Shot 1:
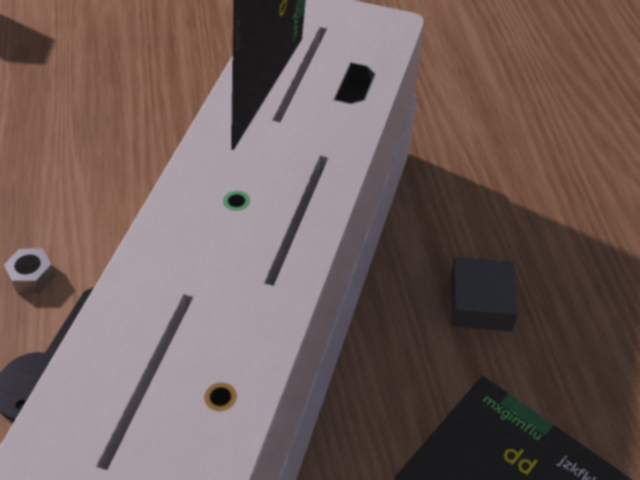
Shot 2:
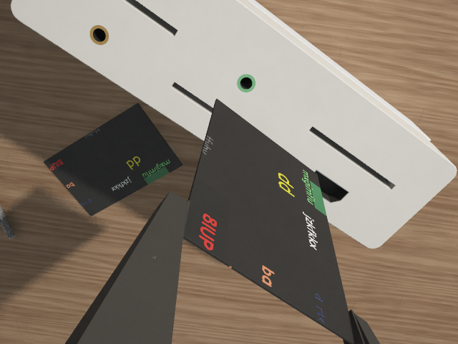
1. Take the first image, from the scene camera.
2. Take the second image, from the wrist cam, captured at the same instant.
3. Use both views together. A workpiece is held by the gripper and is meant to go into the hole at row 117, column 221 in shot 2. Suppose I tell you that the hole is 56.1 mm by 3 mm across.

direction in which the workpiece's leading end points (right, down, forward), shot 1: [-0.09, 0.62, 0.78]
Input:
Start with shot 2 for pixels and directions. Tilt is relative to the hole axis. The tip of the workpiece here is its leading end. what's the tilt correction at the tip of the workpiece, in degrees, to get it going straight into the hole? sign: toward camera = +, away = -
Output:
-3°
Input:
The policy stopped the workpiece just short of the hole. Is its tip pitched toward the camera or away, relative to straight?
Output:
Its tip is pitched toward the camera.
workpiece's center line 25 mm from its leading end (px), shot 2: (269, 167)
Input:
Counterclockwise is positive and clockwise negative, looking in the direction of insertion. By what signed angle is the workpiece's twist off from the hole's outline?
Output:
-3°
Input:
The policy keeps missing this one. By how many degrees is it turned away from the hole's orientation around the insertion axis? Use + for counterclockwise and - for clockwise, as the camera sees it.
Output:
-3°
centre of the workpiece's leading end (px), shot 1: (268, 91)
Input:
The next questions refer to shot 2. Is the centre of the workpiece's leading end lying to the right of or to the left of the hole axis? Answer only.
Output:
right
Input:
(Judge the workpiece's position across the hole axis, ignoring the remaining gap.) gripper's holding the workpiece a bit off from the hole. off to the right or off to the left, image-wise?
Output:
to the right
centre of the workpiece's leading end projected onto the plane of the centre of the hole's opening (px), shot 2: (264, 111)
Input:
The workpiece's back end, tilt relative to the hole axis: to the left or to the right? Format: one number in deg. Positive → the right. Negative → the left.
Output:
-2
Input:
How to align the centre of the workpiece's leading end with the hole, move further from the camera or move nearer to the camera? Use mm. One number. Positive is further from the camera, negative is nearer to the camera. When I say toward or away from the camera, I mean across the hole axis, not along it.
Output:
+3.0
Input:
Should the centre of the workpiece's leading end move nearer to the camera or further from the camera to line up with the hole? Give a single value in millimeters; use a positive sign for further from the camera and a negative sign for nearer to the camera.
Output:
+3.0
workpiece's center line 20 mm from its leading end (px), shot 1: (272, 37)
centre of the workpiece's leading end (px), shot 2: (268, 138)
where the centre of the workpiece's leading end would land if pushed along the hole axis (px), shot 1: (270, 171)
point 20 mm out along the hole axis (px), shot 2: (219, 132)
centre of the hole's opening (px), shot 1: (298, 216)
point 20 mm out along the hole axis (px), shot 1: (299, 171)
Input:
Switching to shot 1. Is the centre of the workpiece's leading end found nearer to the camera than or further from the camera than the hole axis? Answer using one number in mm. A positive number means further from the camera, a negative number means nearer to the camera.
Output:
+19.4
